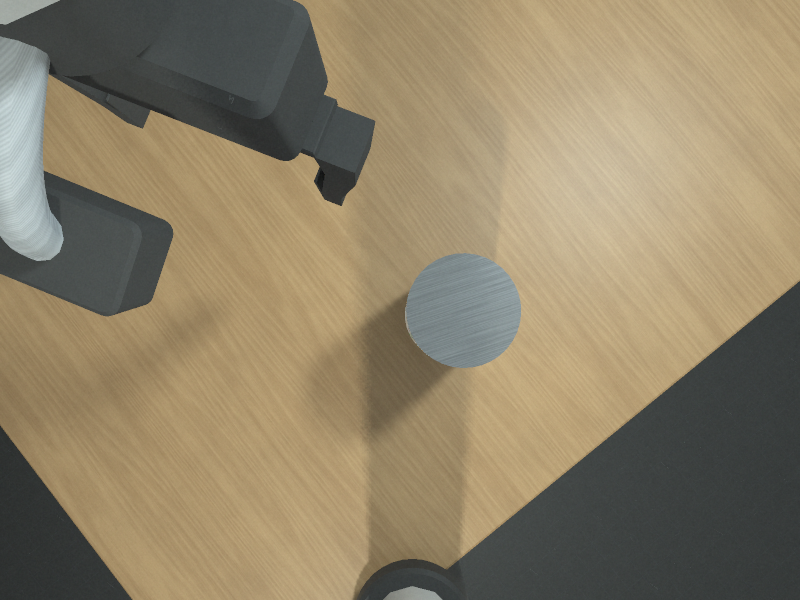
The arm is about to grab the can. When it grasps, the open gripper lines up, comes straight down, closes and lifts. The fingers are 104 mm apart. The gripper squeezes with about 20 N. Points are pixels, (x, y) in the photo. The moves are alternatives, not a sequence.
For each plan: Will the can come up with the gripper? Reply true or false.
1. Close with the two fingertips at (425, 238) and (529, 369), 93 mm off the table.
true
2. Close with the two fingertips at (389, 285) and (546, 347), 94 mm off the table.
true
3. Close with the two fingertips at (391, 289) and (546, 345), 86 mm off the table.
true
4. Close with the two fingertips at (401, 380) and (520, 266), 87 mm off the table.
true
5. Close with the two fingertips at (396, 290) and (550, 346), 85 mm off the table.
true
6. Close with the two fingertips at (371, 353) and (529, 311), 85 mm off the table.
true
